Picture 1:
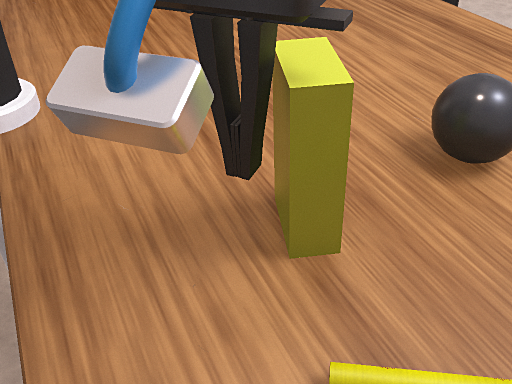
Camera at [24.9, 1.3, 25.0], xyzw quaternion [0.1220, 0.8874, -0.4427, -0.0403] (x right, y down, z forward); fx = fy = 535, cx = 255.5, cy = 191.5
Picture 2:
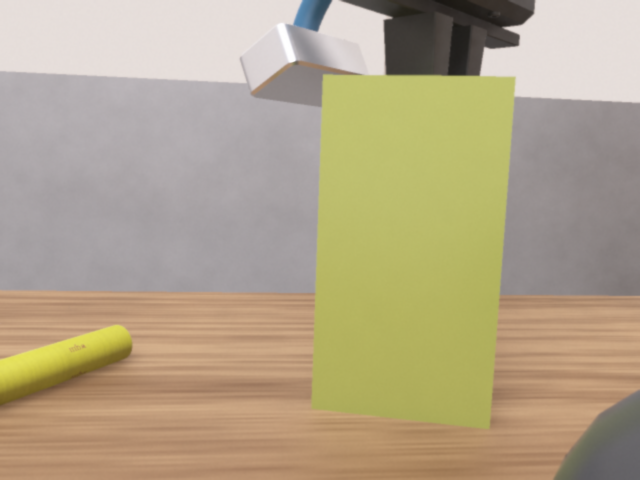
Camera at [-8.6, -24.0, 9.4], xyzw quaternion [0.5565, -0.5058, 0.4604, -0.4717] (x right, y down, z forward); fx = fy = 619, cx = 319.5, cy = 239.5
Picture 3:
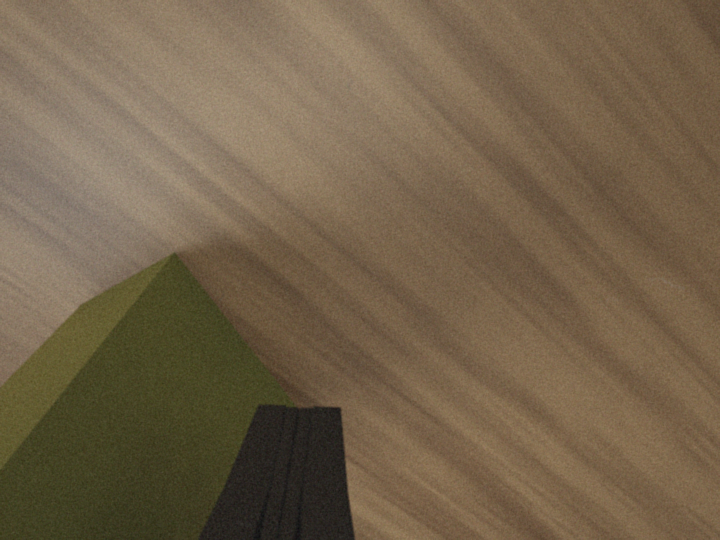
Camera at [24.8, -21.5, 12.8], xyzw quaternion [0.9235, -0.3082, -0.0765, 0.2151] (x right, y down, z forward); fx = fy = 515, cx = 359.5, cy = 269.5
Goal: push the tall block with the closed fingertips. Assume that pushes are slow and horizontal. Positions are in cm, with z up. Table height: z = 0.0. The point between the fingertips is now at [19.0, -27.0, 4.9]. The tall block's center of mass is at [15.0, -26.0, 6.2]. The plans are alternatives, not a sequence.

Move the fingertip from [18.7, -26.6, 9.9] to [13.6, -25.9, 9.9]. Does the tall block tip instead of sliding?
Yes.

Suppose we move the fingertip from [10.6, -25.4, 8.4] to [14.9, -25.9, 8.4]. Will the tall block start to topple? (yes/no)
yes

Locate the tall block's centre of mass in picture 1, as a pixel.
[307, 151]

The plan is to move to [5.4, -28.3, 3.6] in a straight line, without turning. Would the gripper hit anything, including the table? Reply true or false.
true

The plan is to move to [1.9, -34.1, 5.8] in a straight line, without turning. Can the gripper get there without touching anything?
No.
